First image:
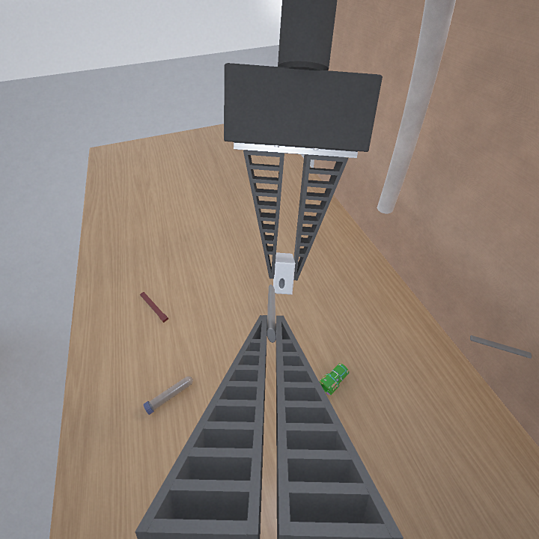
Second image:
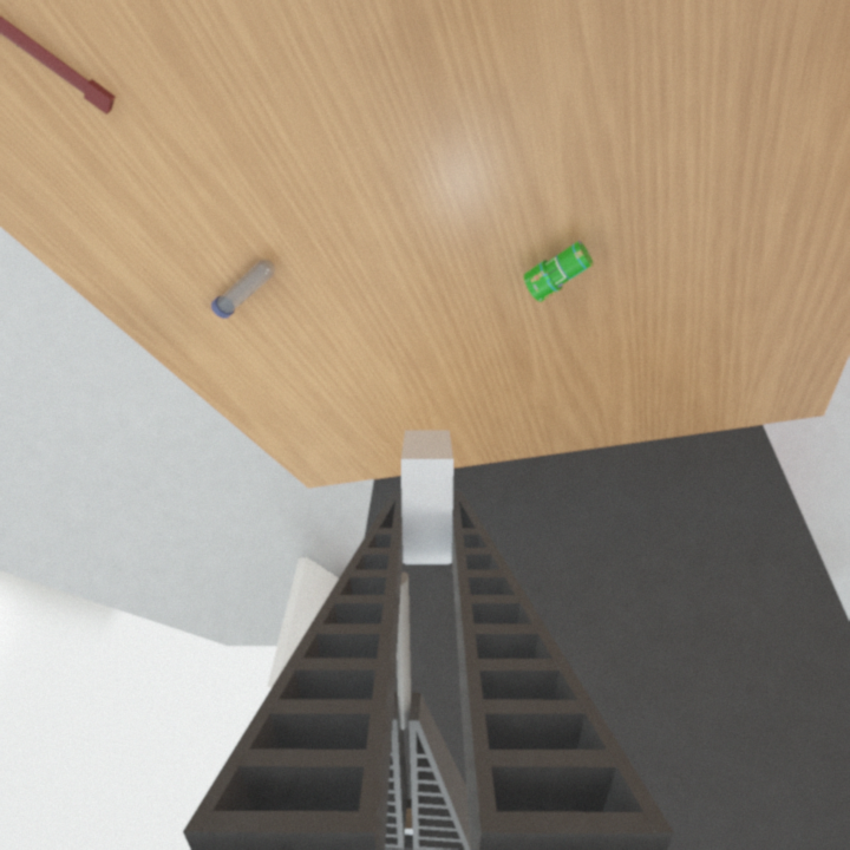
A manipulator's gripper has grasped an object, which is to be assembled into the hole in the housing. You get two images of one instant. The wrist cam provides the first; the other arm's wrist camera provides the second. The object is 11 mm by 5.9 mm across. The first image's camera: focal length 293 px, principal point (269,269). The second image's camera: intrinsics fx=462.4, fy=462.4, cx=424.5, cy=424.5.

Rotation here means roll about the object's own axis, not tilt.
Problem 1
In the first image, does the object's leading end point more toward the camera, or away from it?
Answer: away
